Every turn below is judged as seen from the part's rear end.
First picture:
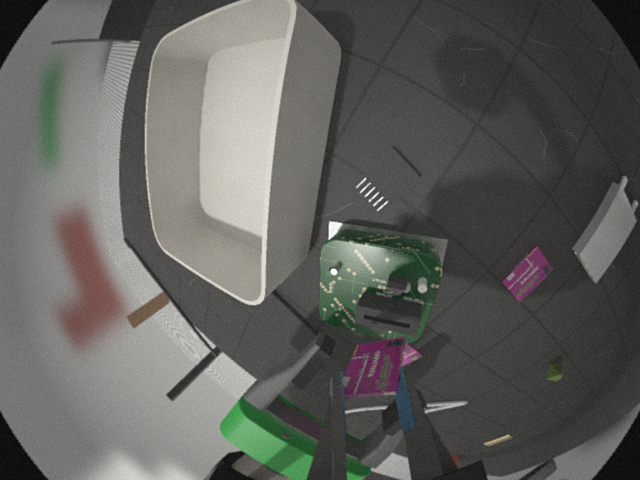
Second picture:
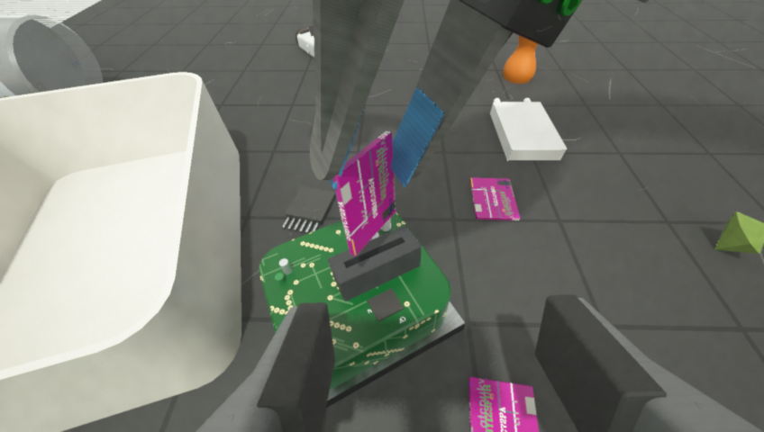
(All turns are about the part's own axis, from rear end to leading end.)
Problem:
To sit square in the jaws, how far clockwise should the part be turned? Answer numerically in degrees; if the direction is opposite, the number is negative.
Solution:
26
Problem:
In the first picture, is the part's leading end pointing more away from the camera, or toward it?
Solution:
Away
